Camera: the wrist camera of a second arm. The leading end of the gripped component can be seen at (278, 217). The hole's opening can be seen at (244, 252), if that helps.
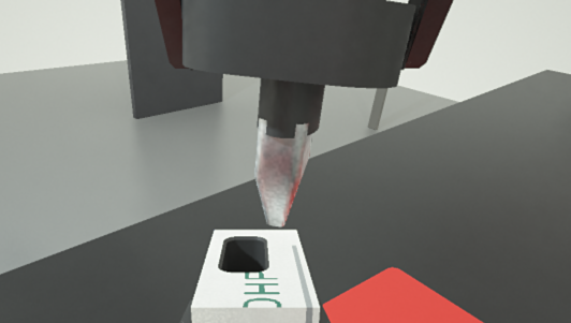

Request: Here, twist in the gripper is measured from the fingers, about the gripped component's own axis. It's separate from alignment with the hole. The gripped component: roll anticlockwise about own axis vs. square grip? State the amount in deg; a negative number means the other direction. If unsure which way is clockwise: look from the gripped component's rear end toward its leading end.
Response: -12

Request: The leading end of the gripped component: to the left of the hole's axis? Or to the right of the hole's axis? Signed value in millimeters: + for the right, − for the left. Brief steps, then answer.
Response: Leading end at (278, 217), hole at (244, 252)
Gap along the axis ≈ 14.1 mm
Pushed straight in, it lands at (277, 263)
Its miss has a component of 32.8 px to the right
Scale that way ≈ 3.31 px/mm
Offset = 32.8 / 3.31 = 9.9 mm
Answer: +9.9

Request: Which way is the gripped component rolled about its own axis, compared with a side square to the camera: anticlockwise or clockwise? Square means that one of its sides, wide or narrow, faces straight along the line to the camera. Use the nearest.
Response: clockwise

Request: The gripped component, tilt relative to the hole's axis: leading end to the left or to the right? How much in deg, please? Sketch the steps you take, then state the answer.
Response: Leading end at (278, 217)
50 mm back along its center line: (302, 6)
If it were straight, that would be at (282, 9)
The difference has a component of 17.3 px to the right
At about 4.45 px/mm, that's 17.3 / 4.45 = 3.9 mm
Its rear end leans asin(3.9 / 50) = 4° that way, so its leading end points to the left
Answer: 4° left

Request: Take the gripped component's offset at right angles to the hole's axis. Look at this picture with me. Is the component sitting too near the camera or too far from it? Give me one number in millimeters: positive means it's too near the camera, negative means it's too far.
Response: +9.2 mm

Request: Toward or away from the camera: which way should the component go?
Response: Away from the camera

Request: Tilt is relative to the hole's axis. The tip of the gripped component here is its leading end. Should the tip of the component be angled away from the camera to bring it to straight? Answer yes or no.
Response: no

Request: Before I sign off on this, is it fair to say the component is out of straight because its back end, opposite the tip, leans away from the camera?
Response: No

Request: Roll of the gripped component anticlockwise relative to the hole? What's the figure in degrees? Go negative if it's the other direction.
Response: -12

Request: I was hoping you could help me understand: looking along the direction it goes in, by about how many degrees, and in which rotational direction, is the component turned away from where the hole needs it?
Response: 12° clockwise
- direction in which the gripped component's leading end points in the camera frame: [-0.08, 0.86, 0.50]
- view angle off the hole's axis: 69°
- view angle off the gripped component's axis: 66°
